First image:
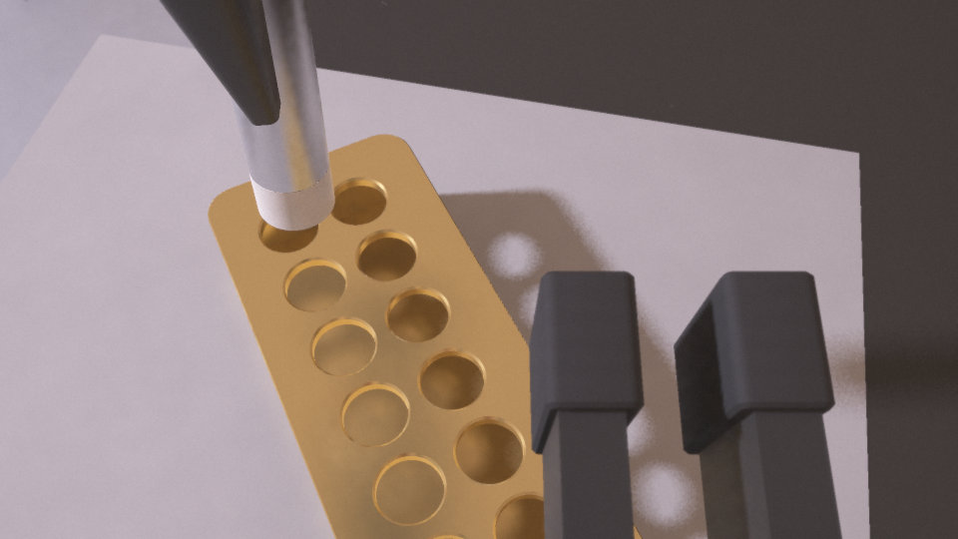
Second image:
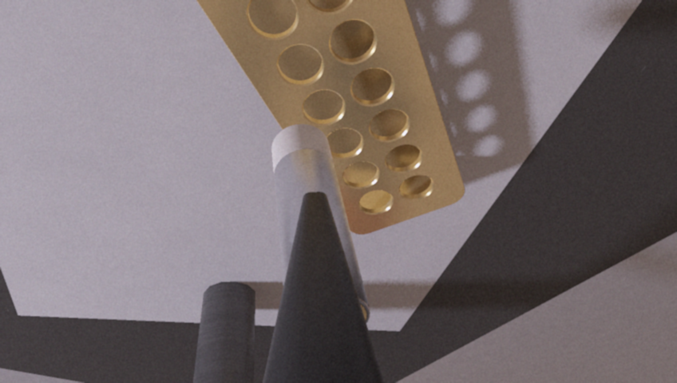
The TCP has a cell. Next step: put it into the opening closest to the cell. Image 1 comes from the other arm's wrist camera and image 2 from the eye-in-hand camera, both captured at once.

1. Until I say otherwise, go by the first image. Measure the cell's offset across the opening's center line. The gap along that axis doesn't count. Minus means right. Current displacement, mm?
1 mm
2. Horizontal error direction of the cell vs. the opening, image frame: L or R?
L
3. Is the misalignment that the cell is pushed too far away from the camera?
Yes
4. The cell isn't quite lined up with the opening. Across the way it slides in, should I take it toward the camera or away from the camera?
toward
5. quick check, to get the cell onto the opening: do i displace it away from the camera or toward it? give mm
toward the camera, 7 mm
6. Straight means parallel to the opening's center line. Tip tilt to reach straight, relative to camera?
3° away from the camera.
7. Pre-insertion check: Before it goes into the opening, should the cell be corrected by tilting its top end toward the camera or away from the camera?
Its top end should be tilted 3° toward the camera.
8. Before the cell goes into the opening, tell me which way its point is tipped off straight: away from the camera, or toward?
Toward
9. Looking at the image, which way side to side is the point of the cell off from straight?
Left
